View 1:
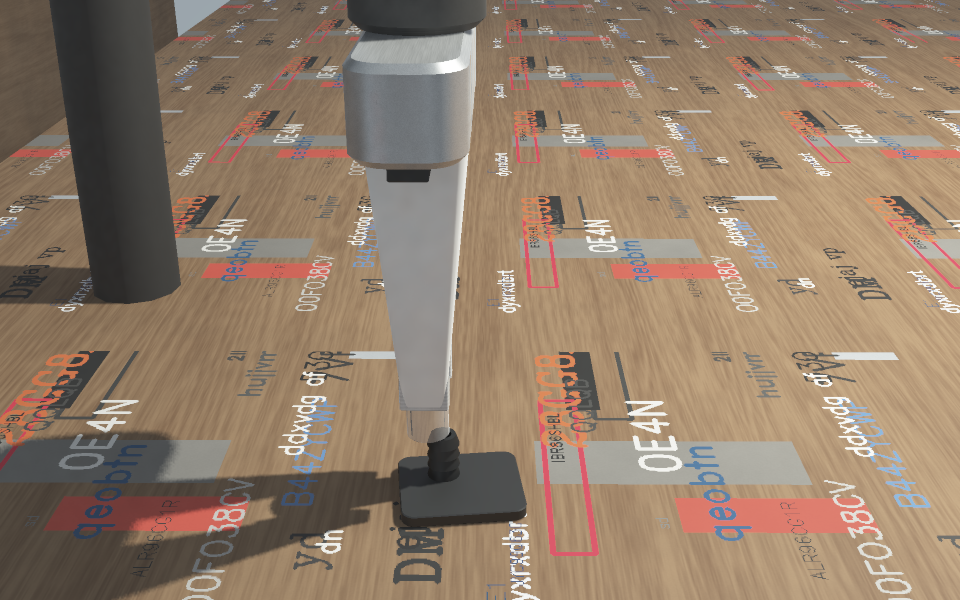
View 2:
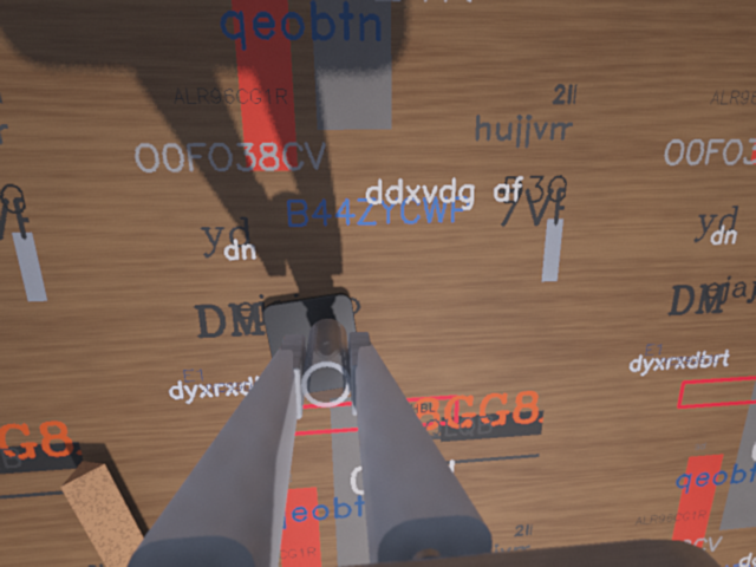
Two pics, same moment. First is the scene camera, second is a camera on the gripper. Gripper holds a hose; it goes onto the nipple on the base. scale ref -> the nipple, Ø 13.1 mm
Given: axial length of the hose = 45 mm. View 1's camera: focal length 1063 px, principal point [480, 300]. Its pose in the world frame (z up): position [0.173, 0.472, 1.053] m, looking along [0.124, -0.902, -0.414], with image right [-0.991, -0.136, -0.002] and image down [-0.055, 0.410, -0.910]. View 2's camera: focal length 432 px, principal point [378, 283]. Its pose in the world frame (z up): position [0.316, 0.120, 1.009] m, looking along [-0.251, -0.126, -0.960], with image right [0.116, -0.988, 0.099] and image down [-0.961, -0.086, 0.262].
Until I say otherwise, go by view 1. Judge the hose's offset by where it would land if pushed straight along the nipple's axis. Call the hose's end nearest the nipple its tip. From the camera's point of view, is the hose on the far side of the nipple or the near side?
The far side
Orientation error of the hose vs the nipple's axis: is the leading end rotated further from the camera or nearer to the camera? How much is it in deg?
nearer, 0.1 degrees
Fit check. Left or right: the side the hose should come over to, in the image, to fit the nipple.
Right
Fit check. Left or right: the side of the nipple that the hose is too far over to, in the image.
Left
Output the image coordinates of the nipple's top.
[443, 433]
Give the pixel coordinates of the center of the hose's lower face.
[428, 432]
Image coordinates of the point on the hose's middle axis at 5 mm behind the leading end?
[427, 421]
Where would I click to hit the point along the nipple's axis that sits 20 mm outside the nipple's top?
[442, 389]
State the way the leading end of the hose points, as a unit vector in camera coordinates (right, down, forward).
[0.02, 0.91, 0.41]
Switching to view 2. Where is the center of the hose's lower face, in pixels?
[327, 336]
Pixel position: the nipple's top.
[327, 348]
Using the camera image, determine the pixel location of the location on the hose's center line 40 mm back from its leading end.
[326, 378]
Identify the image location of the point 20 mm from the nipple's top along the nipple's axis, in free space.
[326, 369]
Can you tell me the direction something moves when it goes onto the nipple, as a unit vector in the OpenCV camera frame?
[-0.10, -0.26, 0.96]
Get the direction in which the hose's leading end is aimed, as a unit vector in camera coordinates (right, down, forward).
[-0.10, -0.24, 0.96]
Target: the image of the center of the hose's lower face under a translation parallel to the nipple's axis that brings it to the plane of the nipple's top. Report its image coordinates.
[327, 336]
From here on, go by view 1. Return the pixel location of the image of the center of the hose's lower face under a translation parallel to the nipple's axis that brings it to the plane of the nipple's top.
[428, 433]
